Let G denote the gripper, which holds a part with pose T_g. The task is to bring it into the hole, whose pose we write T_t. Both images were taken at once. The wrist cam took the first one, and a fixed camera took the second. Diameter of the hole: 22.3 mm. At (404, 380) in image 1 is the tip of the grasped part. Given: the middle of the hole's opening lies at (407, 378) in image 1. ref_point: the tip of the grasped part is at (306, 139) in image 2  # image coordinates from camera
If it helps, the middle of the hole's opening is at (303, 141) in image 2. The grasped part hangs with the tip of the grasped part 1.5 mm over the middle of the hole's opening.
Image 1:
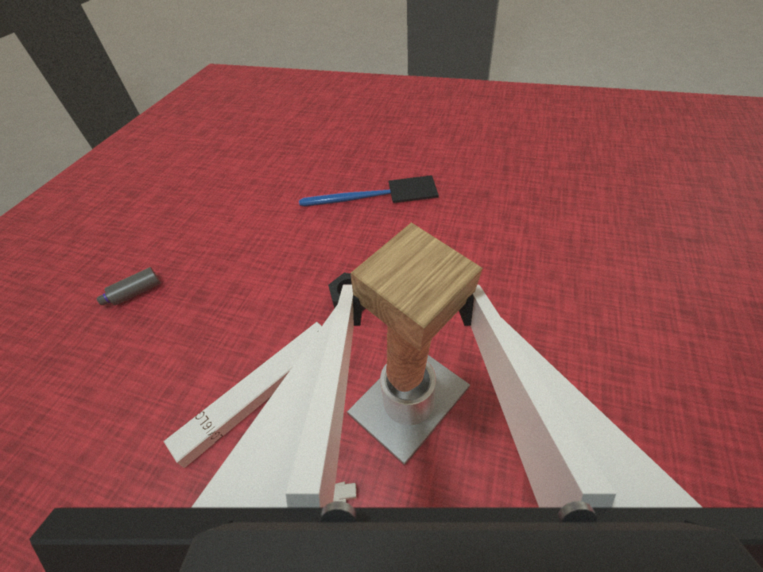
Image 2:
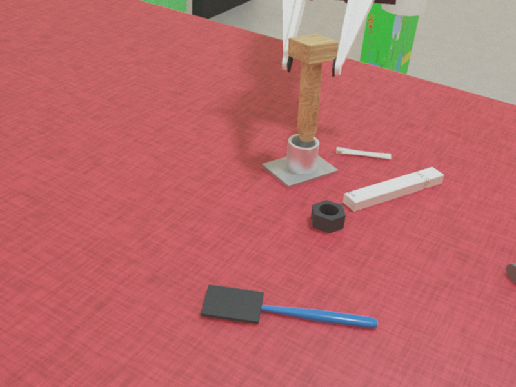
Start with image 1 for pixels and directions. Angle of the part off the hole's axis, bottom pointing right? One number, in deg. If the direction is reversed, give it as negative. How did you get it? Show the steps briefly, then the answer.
Bottom at (404, 380)
50 mm back along its center line: (409, 332)
If it were straight, that would be at (401, 322)
The difference has a component of 8.2 px right
At about 2.47 px/mm, that's 8.2 / 2.47 = 3.3 mm
Its top leans asin(3.3 / 50) = 4° that way, so its bottom points left
Final answer: -4
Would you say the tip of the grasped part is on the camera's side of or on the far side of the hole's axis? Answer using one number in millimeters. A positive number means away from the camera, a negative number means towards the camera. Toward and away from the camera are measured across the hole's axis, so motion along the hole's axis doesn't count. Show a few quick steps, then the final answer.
Image 1: bottom at (404, 380), hole at (407, 378)
Image 2: bottom at (306, 139), hole at (303, 141)
Let g be the gap along the axis, d the offset away from image 1's camera, and s the offset to the right in image 1
s ≈ -2.0 mm
In image 1 it looks -1.1 mm out along the axis: 0.47 g + 0.88 d + 0.01 s = -1.1
In image 2 it looks 2.2 mm out along the axis: 0.88 g - 0.47 d + 0.05 s = 2.2
Solving: g = 1.5 mm, d = -2.0 mm
Final answer: -2.0
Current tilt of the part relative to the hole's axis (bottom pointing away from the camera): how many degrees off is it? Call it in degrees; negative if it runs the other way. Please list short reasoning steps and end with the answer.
If it were straight, the part would be seen about 27° from end-on
It's seen about 22° from end-on
Its top leans 27 - 22 = 5° towards the camera, so its bottom points away from the camera
Final answer: 5
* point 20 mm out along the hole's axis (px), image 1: (407, 357)
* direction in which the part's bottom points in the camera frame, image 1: [0.00, 0.58, 0.82]
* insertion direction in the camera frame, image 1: [0.07, 0.65, 0.76]
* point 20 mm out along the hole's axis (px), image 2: (306, 121)
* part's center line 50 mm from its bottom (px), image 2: (310, 86)
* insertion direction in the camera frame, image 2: [-0.07, 0.83, 0.55]
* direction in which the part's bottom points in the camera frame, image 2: [-0.03, 0.89, 0.46]
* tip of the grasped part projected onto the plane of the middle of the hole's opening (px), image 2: (306, 140)
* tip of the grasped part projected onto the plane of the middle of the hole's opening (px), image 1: (404, 381)
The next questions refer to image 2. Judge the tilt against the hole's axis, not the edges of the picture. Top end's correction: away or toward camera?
toward
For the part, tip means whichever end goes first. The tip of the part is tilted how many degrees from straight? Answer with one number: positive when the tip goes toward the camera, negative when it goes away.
+6°
